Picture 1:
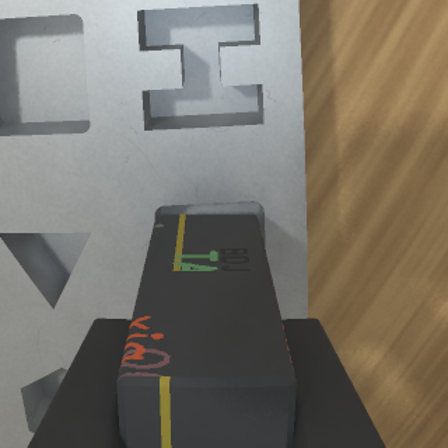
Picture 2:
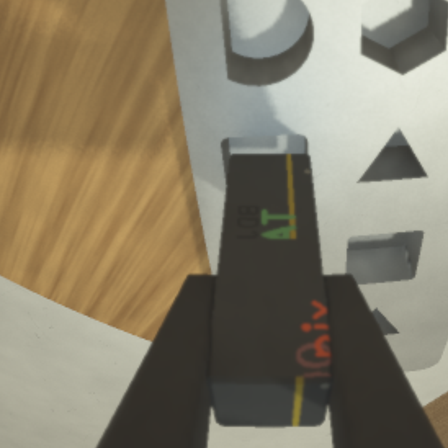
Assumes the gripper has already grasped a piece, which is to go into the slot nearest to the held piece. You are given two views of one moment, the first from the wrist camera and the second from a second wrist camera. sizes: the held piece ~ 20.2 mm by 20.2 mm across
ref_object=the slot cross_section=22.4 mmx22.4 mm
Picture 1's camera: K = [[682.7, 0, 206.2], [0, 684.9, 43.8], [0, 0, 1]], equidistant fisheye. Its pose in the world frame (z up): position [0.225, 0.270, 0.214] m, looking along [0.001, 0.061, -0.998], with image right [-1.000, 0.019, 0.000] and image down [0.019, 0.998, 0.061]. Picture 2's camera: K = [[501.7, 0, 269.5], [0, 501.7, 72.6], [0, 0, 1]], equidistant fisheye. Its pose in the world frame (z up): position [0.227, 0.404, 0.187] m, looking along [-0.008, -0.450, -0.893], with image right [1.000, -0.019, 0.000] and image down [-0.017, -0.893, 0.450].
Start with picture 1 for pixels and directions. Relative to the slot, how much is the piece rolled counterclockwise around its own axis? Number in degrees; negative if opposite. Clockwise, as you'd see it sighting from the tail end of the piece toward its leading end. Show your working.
Across its leading end, its midline runs from (160, 259) to (252, 259)
Matched to the slot, that would run from (160, 262) to (252, 257)
So it's rolled about 3° clockwise
So: -3
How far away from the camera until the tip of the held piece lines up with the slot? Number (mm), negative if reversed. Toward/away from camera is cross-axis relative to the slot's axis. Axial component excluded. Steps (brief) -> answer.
Picture 1: leading end at (206, 260), slot at (211, 254)
Picture 2: leading end at (270, 183), slot at (266, 170)
Let g be the gap along the axis, d the offset away from picture 1's camera, and s the offset to the right in picture 1
s ≈ -1.0 mm
In picture 1 it looks 1.1 mm out along the axis: 0.36 g + 0.93 d + 0.01 s = 1.1
In picture 2 it looks 3.2 mm out along the axis: 0.61 g - 0.79 d + 0.02 s = 3.2
Solving: g = 4.5 mm, d = -0.6 mm
So: 0.6
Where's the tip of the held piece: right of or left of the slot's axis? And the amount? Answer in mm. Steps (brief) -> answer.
Leading end at (206, 260), slot at (211, 254)
Gap along the axis ≈ 4.5 mm
Pushed straight in, it lands at (206, 252)
Its miss has a component of 4.9 px left
Scale that way ≈ 4.84 px/mm
Offset = 4.9 / 4.84 = 1.0 mm
So: left, 1.0 mm
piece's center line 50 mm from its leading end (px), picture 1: (206, 394)
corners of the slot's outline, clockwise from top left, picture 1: (153, 206), (263, 200), (267, 300), (161, 305)
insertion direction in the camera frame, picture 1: [0.00, -0.06, 1.00]
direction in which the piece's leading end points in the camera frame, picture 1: [0.00, -0.06, 1.00]
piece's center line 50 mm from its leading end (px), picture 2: (270, 348)
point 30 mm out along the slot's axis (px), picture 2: (265, 253)
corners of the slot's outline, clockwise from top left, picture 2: (219, 137), (307, 133), (308, 200), (228, 203)
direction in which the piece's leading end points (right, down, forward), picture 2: [0.00, -0.45, 0.89]
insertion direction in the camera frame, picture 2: [0.00, -0.45, 0.89]
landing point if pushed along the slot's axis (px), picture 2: (270, 172)
